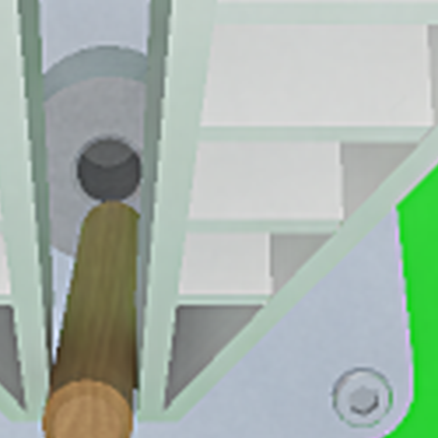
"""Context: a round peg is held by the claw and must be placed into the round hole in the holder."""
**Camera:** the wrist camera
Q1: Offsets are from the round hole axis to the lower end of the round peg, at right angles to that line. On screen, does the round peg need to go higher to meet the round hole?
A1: Yes
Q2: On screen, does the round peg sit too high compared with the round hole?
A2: No
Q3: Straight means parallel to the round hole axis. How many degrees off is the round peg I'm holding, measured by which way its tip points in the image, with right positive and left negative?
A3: 2°
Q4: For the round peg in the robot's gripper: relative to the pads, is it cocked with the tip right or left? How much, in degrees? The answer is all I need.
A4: Right, 2 degrees
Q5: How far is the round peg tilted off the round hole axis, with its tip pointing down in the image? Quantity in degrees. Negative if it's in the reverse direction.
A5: 0
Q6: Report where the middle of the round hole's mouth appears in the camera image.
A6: [109, 172]
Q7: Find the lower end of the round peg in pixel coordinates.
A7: [113, 231]
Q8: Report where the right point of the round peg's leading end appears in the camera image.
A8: [137, 231]
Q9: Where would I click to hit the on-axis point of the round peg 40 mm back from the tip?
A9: [93, 377]
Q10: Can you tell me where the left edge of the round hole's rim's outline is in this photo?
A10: [76, 172]
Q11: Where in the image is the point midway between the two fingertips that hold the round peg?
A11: [94, 357]
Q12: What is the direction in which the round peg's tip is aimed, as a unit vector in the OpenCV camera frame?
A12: [0.04, -0.33, 0.94]
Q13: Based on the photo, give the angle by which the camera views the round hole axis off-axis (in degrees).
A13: 12 degrees
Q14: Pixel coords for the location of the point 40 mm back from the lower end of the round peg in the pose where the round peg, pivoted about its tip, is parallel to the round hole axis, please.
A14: [119, 379]
